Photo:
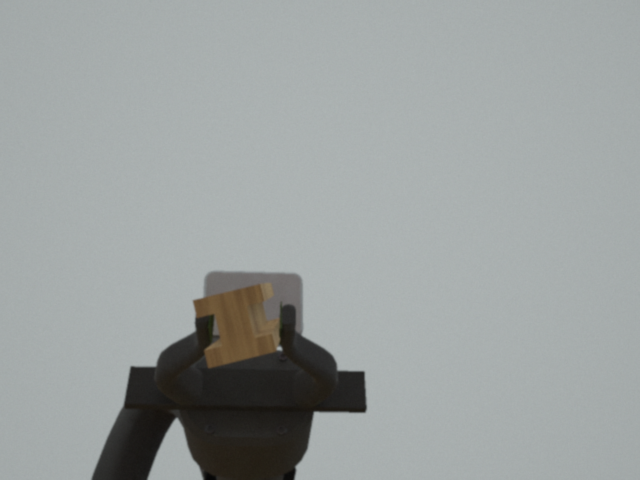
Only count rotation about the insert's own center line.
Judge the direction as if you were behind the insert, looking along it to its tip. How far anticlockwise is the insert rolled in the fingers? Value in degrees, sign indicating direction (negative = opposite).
-15
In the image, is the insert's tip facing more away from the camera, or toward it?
Toward
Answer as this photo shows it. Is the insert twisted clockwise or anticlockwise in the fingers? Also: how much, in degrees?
Anticlockwise, 15 degrees
